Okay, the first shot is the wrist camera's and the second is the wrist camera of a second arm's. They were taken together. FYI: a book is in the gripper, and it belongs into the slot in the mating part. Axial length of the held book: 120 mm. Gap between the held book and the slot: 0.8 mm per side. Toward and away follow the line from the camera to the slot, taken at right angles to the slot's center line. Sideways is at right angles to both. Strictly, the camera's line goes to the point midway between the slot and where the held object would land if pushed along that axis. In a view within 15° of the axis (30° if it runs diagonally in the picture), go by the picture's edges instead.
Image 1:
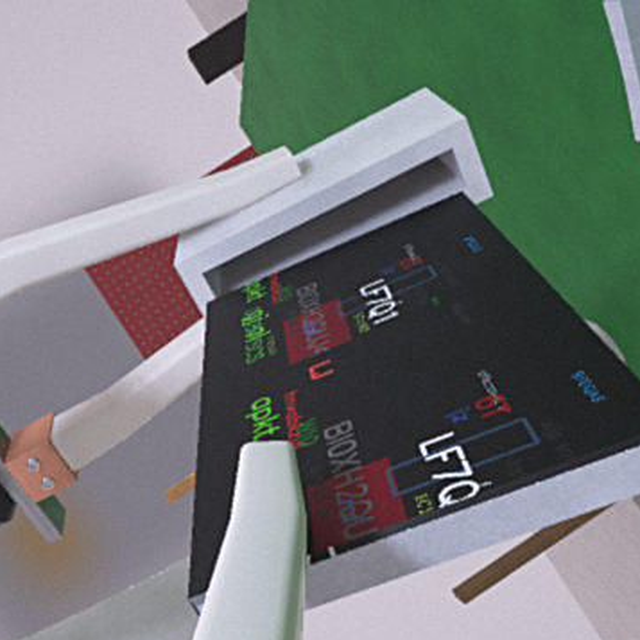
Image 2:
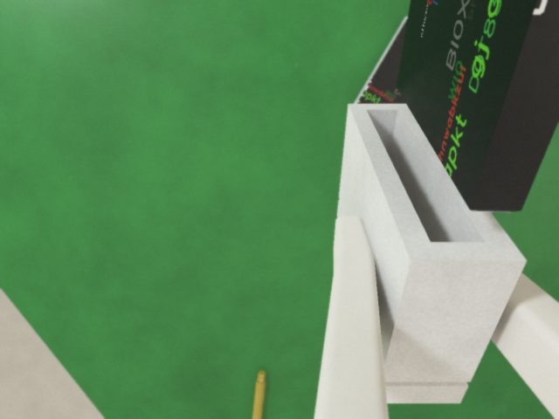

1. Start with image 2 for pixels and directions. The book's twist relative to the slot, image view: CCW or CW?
CW
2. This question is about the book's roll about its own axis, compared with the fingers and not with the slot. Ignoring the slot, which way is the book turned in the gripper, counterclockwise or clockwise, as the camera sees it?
It's turned counterclockwise in the gripper.
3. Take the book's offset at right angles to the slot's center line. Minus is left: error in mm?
6.4 mm
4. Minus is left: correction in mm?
-6.4 mm
